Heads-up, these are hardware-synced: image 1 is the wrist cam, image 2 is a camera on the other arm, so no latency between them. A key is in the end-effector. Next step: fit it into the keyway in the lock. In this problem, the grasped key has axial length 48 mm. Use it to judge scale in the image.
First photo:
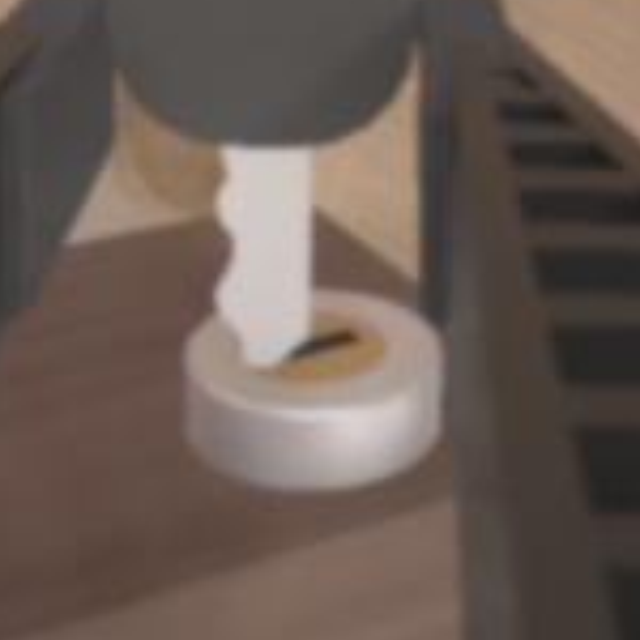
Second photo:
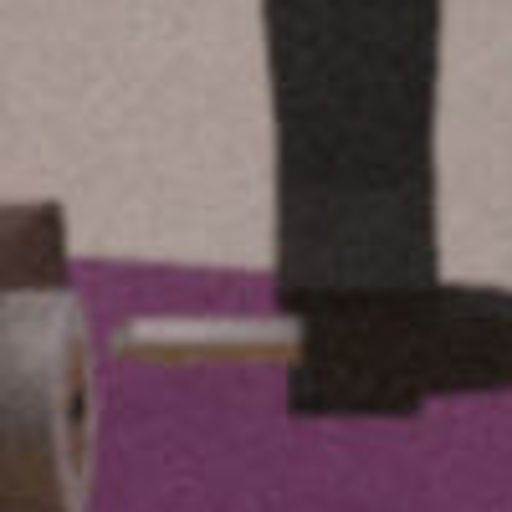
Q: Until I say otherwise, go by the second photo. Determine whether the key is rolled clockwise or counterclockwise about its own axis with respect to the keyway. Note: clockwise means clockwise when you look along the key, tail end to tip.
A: clockwise
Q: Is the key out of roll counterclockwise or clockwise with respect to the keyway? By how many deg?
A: clockwise, 30°
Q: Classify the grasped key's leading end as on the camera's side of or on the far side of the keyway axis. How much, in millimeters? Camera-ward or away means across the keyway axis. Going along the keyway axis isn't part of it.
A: far side, 6.9 mm
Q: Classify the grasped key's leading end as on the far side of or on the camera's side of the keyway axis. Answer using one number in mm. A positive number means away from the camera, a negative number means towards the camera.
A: +6.9
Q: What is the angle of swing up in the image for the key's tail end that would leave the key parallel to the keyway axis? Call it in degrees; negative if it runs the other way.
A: 0
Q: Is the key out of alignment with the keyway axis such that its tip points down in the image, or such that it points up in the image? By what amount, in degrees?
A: 0°
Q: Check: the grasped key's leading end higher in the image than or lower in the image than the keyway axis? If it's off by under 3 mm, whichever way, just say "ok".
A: higher
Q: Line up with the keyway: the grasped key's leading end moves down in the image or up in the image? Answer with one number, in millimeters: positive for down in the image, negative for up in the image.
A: +6.7
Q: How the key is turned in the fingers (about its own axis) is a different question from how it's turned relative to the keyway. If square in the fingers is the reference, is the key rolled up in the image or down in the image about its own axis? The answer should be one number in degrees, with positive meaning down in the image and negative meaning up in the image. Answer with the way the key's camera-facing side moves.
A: 0
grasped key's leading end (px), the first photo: (260, 359)
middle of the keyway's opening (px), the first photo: (313, 346)
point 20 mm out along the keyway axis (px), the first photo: (314, 147)
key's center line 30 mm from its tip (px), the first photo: (263, 41)
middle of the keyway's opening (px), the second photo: (76, 407)
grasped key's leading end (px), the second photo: (112, 344)
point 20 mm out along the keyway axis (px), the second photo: (264, 405)
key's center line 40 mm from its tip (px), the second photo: (476, 343)
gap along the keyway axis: 3.0 mm
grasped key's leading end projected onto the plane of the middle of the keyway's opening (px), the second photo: (85, 345)
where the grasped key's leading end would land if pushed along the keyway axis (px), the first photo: (260, 390)
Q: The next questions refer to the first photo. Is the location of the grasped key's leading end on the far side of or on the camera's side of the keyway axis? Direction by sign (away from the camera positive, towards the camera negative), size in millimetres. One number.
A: -8.2
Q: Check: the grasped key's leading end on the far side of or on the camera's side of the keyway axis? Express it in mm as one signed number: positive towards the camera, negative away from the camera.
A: +8.2
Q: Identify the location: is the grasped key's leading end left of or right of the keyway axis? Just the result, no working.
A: left
